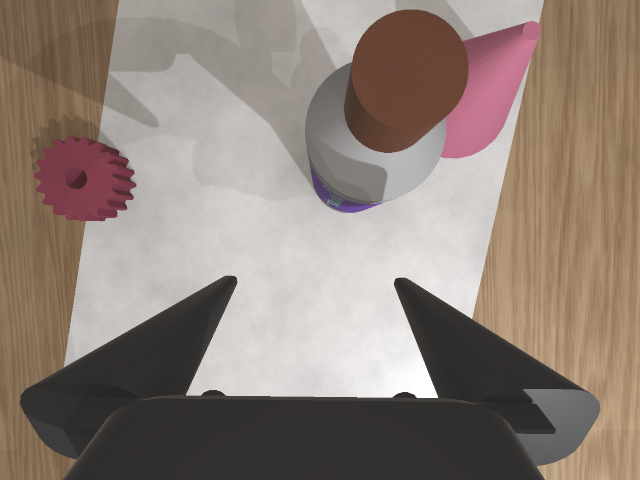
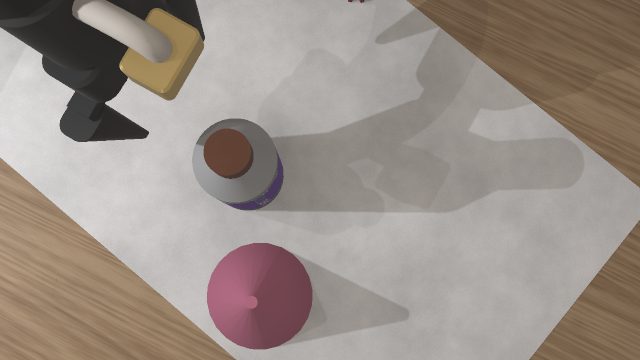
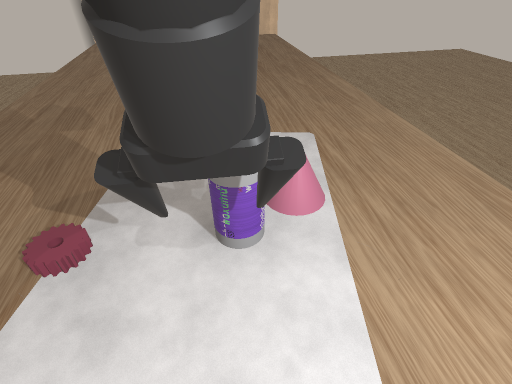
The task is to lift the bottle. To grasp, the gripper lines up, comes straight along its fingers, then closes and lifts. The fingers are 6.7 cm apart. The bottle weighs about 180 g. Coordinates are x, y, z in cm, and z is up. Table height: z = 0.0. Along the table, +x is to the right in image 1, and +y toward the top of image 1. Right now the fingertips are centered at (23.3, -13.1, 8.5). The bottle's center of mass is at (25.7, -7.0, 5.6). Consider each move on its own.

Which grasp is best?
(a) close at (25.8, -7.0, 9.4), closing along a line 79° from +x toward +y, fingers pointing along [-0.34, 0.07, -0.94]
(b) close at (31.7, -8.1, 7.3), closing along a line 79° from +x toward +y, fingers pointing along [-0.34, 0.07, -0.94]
(a)

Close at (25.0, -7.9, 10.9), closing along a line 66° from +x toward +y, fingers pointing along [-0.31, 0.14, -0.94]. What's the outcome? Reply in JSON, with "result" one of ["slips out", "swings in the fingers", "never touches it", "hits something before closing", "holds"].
{"result": "holds"}

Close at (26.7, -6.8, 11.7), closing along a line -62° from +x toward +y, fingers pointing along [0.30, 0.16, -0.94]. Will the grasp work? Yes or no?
Yes

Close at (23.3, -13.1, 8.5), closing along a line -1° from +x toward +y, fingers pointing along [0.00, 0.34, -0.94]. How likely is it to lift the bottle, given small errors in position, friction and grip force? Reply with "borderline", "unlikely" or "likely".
unlikely

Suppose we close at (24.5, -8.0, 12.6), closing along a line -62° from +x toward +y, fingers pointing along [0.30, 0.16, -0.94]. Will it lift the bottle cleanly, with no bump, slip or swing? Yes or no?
No

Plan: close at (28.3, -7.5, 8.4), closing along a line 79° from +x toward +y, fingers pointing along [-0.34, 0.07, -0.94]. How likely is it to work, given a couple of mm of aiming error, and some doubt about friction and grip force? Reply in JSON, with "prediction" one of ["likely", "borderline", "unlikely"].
{"prediction": "unlikely"}

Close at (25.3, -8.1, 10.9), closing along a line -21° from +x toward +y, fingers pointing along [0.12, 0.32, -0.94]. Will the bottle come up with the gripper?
No

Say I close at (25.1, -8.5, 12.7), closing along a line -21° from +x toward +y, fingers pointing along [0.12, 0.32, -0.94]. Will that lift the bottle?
No.

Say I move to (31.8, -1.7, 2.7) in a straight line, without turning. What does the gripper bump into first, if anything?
The bottle
